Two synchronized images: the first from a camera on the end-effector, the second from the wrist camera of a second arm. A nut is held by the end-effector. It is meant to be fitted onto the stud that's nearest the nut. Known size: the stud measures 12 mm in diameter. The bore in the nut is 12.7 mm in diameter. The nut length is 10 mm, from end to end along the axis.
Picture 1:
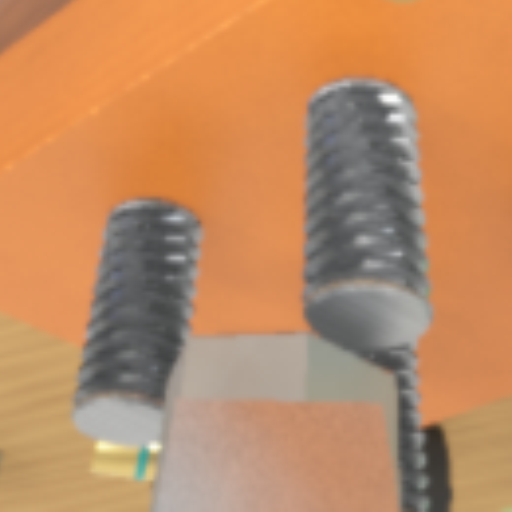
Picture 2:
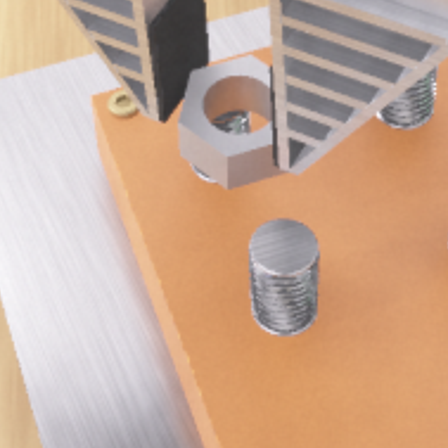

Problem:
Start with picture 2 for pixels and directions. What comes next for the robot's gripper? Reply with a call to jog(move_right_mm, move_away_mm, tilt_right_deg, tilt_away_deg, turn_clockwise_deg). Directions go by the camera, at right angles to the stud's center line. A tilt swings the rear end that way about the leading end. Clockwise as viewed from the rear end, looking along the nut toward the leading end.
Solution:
jog(-3.7, 11.2, -1, 3, 0)
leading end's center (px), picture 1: [279, 375]
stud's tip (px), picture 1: [367, 320]
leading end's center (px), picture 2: [239, 139]
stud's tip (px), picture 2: [216, 95]
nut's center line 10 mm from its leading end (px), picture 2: [239, 105]
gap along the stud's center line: 1.1 mm
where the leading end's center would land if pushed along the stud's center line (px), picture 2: [239, 143]
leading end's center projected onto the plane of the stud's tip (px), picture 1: [279, 360]
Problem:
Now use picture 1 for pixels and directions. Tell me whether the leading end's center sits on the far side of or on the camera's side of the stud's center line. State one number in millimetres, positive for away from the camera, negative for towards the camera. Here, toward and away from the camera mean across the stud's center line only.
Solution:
+8.6
